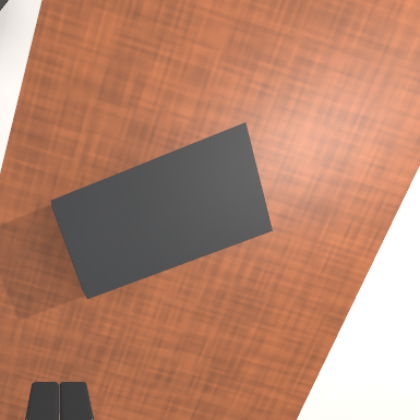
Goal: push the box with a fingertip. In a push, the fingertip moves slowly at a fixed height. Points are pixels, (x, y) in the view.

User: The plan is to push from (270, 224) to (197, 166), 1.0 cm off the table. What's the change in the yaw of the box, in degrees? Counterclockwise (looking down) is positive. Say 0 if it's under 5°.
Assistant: 22

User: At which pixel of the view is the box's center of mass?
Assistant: (151, 218)

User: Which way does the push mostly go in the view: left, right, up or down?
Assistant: left
